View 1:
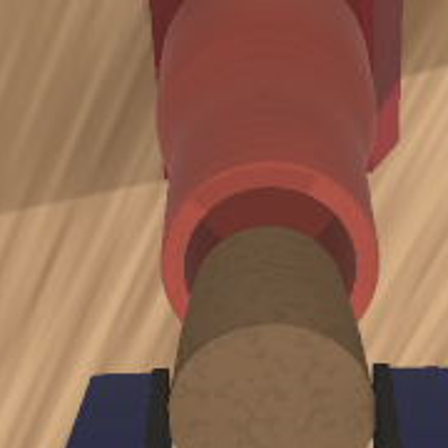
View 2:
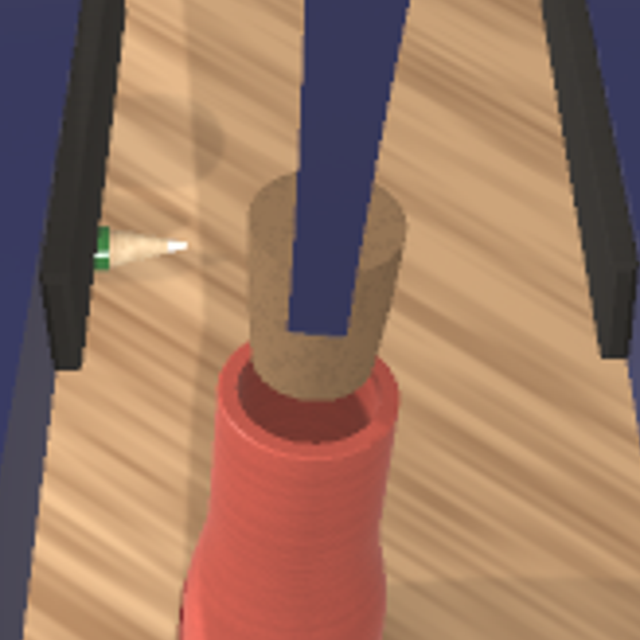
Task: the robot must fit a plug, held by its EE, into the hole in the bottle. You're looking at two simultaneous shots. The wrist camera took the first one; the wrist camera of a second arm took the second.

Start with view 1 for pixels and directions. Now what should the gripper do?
It's lined up and straight, so push it straight in.
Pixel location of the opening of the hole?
(270, 269)
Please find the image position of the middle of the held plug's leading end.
(268, 296)
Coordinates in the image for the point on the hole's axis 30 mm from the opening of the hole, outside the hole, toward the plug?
(273, 392)
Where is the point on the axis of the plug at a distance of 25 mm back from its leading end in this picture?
(271, 403)
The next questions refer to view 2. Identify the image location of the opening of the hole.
(309, 390)
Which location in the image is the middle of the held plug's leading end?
(312, 355)
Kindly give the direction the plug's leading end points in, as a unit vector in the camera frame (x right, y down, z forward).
[-0.09, 0.74, 0.67]
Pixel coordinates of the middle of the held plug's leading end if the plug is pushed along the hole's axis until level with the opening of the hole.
(309, 388)
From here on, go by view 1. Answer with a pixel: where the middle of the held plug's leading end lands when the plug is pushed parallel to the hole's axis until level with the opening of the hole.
(267, 269)
